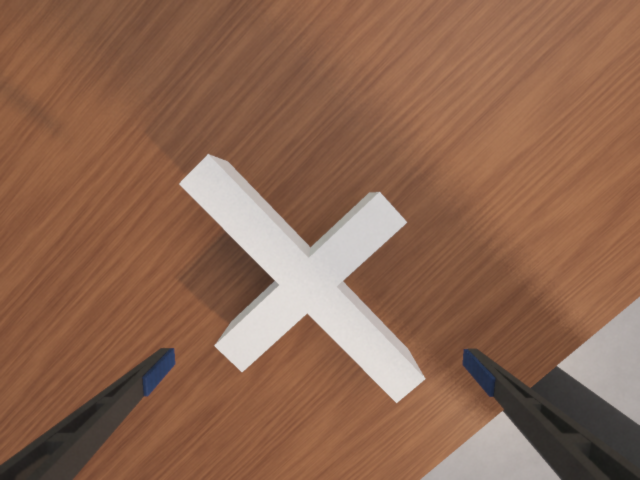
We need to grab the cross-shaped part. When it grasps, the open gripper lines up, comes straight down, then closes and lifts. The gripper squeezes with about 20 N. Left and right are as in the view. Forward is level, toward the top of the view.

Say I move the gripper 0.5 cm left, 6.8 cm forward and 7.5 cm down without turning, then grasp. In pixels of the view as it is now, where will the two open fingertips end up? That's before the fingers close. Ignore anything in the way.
(221, 164) and (397, 165)

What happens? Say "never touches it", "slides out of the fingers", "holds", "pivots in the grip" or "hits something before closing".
hits something before closing
